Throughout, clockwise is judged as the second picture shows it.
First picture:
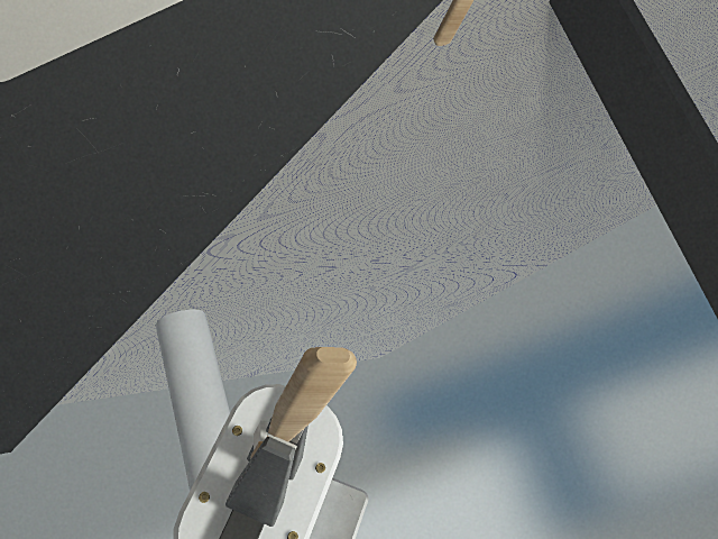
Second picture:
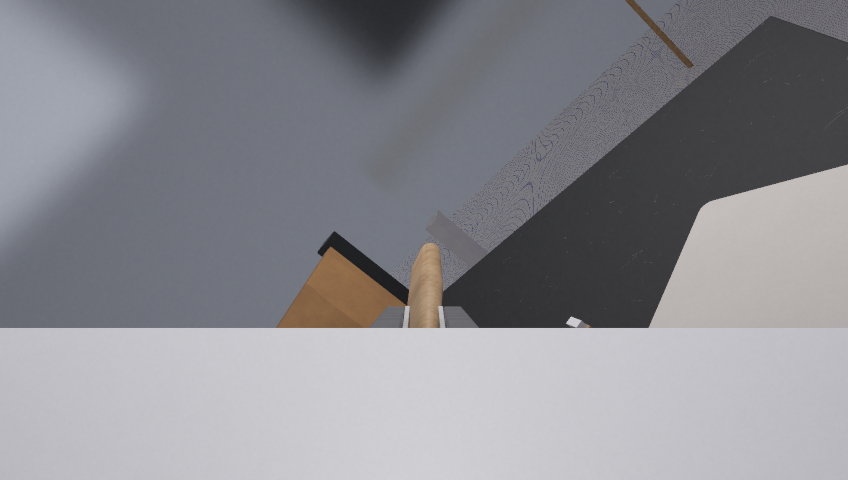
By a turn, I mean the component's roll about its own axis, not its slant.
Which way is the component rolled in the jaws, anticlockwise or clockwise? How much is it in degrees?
25° clockwise

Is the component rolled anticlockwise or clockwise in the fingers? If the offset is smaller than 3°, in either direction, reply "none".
Clockwise
